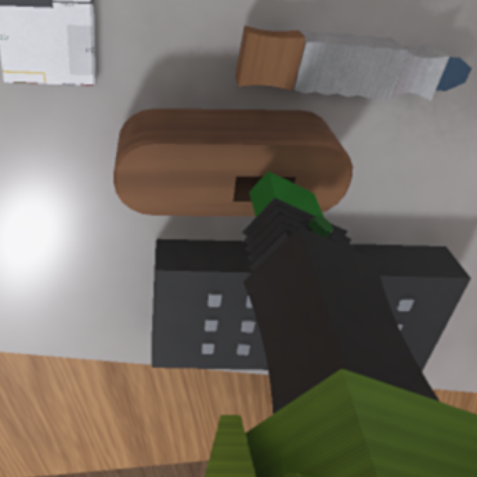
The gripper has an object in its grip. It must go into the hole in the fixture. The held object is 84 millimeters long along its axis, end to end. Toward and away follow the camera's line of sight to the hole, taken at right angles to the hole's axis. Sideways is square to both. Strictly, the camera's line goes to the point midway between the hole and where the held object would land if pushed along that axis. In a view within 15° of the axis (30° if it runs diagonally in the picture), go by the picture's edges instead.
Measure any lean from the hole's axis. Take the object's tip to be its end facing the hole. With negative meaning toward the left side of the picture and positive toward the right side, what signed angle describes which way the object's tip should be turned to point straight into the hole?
-2°
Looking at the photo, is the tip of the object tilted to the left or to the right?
To the right.
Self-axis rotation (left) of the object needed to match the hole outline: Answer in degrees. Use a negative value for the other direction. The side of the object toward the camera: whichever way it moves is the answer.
29
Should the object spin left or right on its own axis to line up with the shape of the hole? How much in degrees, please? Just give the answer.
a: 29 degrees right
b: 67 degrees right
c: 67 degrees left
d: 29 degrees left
d
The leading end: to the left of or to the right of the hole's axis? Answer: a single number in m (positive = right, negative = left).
0.0039
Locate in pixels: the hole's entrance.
(263, 189)
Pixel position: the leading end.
(281, 191)
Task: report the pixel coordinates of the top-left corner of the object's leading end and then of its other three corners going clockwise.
(268, 171), (312, 192), (293, 210), (250, 190)
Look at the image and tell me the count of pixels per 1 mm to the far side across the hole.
3.2
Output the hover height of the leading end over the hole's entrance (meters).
0.0009
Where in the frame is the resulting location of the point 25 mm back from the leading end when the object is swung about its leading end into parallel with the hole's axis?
(308, 259)
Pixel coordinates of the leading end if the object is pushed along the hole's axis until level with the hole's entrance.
(280, 189)
